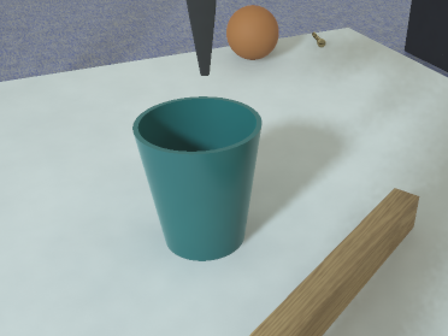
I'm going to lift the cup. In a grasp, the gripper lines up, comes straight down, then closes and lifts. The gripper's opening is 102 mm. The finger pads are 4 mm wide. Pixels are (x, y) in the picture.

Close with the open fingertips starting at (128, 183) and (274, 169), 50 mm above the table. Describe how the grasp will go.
It's held firmly, and lifts cleanly.
